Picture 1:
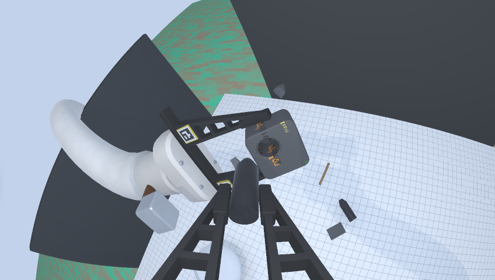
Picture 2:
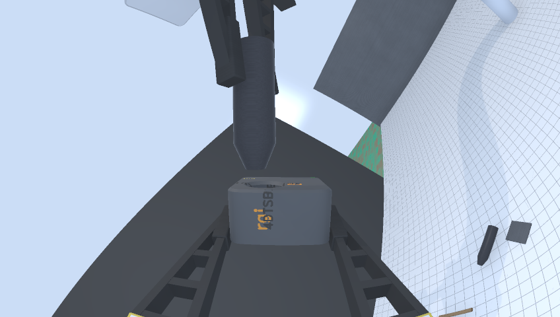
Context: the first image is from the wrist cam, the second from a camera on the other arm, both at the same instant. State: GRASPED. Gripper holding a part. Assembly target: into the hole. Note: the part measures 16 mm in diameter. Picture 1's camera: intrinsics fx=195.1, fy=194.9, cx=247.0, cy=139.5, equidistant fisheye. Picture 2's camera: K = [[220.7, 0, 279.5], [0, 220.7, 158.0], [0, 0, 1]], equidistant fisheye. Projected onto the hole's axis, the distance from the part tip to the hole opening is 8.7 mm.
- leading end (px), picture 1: [247, 162]
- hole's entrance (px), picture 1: [268, 149]
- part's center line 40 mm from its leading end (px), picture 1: [244, 202]
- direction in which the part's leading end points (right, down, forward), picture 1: [0.04, -0.48, 0.88]
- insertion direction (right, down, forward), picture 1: [0.00, -0.48, 0.88]
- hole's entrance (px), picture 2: [265, 184]
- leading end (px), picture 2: [255, 168]
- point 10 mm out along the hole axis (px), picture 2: [265, 162]
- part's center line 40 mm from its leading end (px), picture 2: [253, 66]
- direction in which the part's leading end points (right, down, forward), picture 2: [0.02, 1.00, 0.08]
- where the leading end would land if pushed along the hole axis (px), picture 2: [255, 191]
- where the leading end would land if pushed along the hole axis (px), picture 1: [247, 155]
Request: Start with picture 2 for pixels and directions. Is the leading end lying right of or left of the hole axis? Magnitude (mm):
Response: left, 4.0 mm
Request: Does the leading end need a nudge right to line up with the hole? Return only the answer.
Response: yes
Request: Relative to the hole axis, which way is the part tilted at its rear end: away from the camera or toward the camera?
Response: toward
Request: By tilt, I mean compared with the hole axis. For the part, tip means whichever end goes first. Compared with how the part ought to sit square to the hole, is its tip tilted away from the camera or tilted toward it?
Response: Away from the camera
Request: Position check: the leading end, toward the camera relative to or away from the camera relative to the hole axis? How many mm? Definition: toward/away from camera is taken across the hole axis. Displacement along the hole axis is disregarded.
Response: toward, 16.5 mm
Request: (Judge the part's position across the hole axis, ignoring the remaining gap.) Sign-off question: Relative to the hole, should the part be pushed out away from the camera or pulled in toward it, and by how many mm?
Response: Out away from the camera, 16.5 mm
